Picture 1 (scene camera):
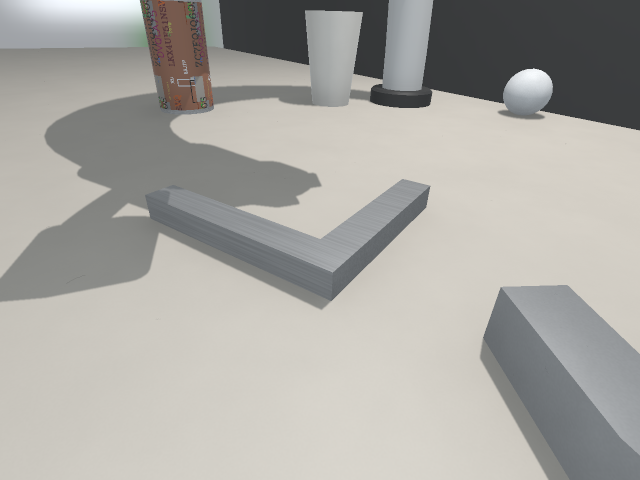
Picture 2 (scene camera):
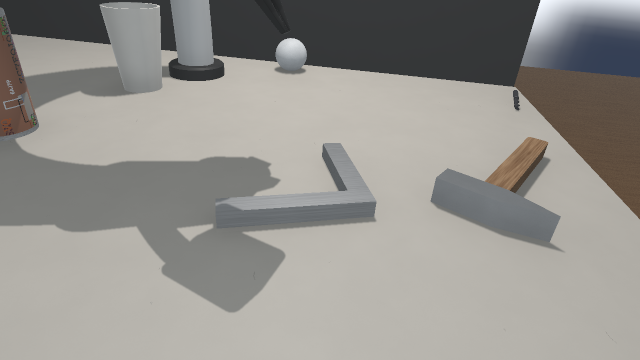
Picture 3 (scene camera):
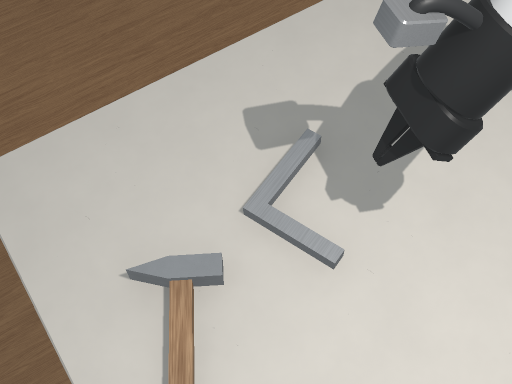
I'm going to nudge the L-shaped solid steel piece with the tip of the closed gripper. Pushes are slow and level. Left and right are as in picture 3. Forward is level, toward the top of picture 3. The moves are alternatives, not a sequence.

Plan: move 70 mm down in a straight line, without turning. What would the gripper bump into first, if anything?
Nothing

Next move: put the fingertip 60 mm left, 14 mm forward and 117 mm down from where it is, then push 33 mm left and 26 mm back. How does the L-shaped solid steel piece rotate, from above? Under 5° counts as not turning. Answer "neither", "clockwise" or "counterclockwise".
clockwise

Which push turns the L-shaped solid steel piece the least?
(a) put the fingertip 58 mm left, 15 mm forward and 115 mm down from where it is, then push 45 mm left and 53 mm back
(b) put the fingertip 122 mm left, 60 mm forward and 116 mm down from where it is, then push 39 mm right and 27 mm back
(b)

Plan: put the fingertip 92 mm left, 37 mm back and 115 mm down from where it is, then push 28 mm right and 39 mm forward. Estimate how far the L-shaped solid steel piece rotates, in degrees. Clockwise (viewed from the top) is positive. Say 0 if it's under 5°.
-12

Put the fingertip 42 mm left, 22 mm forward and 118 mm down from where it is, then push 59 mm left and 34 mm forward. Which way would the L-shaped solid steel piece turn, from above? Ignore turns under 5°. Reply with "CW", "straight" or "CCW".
CCW
